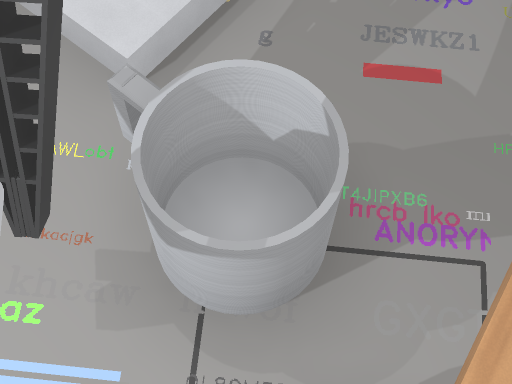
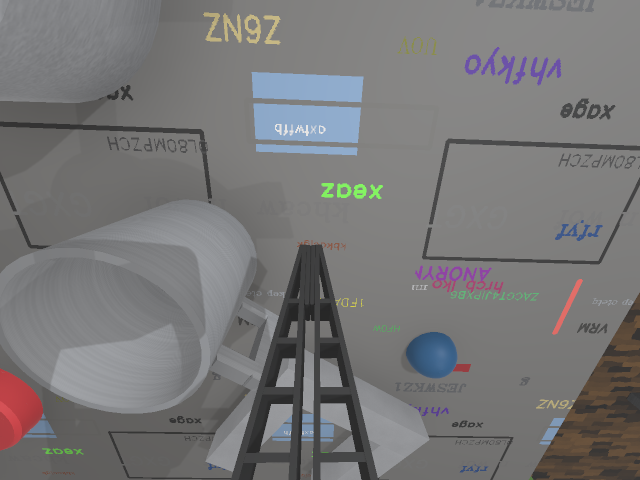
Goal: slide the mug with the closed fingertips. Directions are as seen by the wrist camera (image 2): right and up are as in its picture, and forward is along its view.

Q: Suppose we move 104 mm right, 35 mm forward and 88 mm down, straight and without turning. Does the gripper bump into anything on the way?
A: No.
